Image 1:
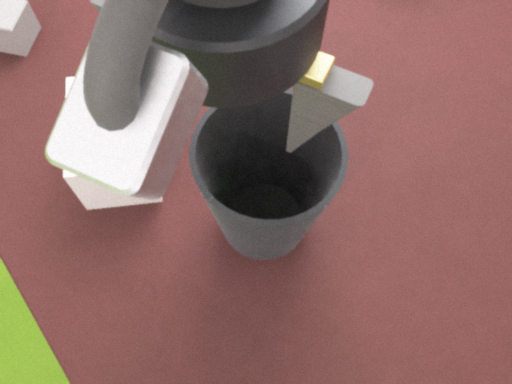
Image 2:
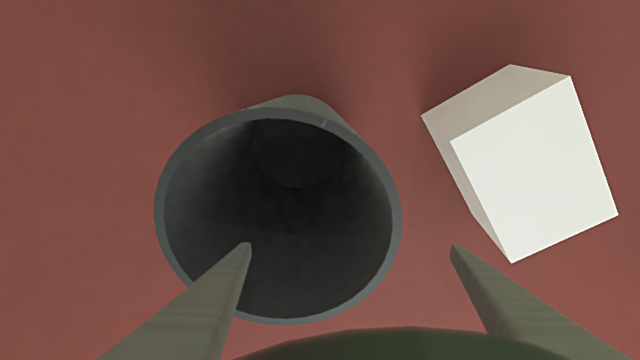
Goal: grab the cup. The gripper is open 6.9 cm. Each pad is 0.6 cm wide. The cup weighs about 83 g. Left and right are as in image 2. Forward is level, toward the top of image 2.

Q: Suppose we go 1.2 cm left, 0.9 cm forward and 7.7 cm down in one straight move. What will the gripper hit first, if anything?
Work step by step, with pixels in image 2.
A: Path of the gripper's tip: (350, 249) to (318, 153)
Height above the table: 10.7 cm to 3.0 cm
After 5.5 cm, a finger hits the cup at (166, 234).
Answer: The cup
